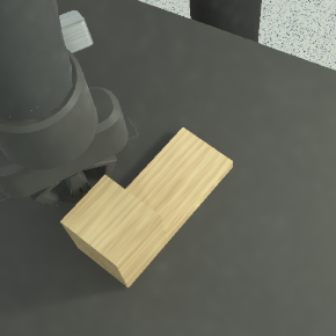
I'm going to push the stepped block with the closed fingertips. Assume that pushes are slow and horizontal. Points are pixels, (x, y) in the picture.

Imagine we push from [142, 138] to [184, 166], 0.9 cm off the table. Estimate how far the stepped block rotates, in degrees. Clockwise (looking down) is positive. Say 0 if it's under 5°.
22
